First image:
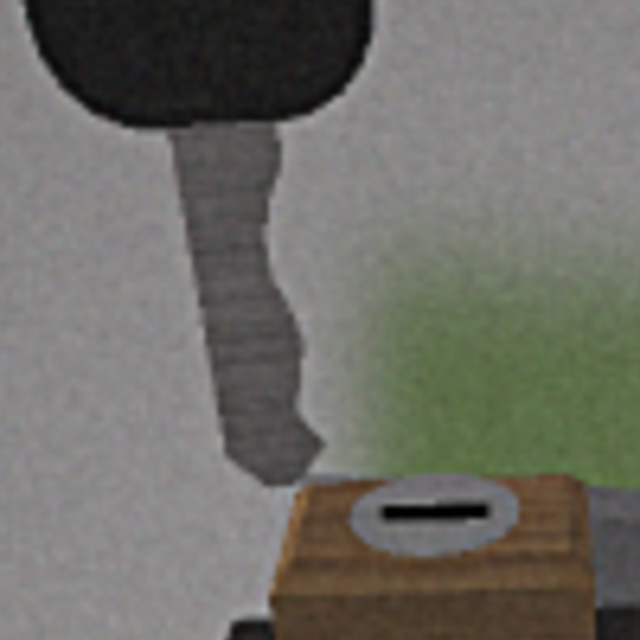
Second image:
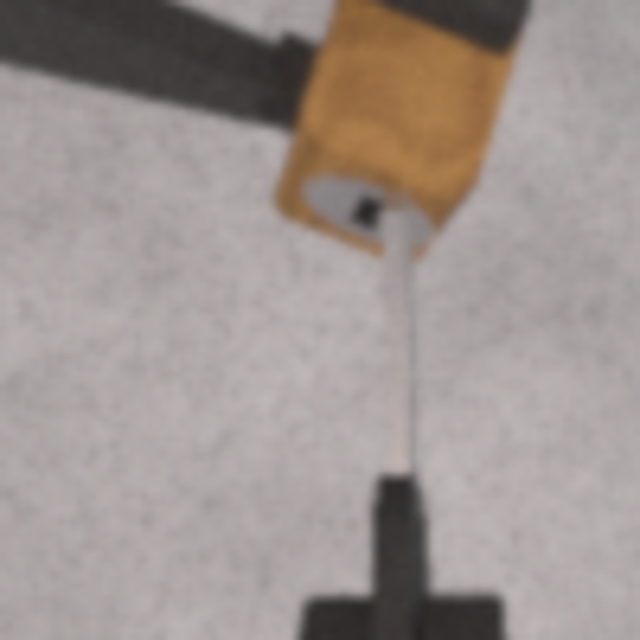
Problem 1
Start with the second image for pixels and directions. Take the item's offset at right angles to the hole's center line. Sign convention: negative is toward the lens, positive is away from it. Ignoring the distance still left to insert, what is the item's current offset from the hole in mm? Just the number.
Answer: -12.6
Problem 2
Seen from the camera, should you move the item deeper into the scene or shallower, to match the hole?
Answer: Deeper
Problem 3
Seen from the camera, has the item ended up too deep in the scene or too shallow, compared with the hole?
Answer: Too shallow
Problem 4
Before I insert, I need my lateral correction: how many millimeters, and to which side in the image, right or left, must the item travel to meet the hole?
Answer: 2.3 mm, left
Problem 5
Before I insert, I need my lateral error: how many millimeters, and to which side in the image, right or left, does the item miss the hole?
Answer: 2.3 mm, right
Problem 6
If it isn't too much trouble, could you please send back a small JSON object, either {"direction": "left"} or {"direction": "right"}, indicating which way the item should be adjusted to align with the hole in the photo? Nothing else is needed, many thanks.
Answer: {"direction": "left"}
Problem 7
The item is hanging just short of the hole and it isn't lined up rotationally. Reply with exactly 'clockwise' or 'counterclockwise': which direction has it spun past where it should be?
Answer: counterclockwise
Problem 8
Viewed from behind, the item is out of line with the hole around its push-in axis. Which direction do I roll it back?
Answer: Clockwise
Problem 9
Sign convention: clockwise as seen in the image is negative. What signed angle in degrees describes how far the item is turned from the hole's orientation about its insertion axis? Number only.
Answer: 18
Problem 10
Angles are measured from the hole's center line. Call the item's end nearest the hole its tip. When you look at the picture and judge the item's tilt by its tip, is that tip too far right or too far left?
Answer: The tip is too far left.
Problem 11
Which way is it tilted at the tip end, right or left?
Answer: left
